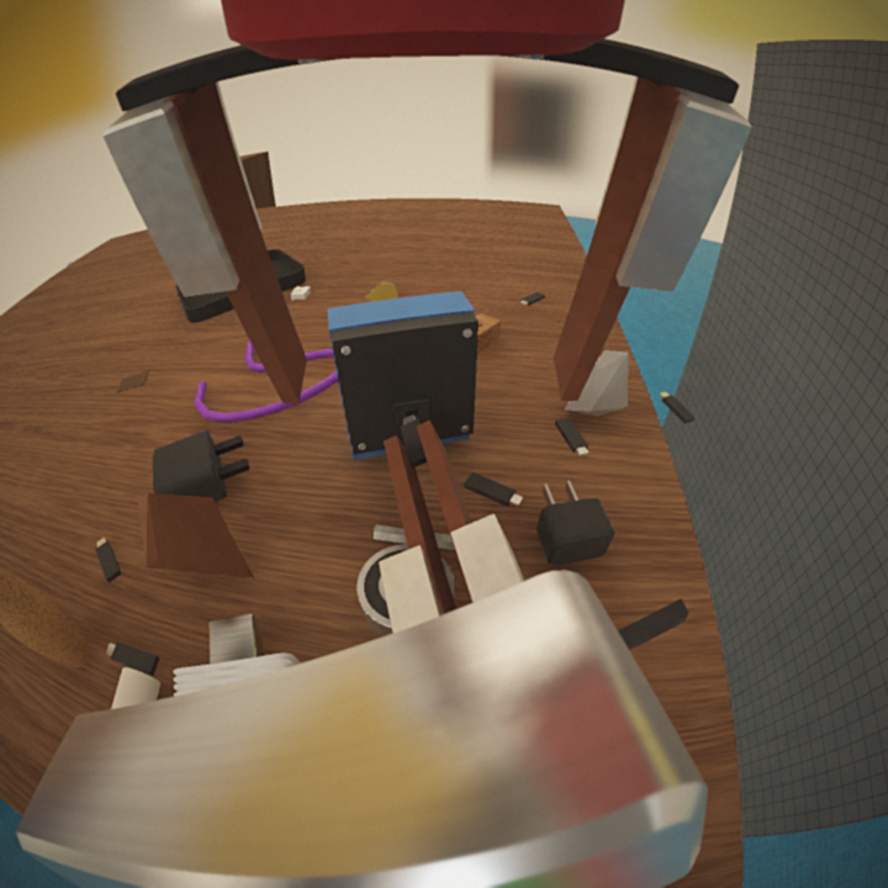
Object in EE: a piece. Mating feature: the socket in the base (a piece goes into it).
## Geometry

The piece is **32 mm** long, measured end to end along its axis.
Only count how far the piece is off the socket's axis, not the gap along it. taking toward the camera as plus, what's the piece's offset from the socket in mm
-3 mm
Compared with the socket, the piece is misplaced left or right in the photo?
Left
